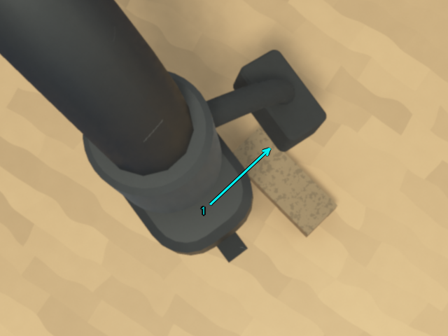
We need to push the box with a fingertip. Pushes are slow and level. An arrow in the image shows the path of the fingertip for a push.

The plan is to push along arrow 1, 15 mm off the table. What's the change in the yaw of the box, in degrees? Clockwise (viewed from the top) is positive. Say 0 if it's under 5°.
31
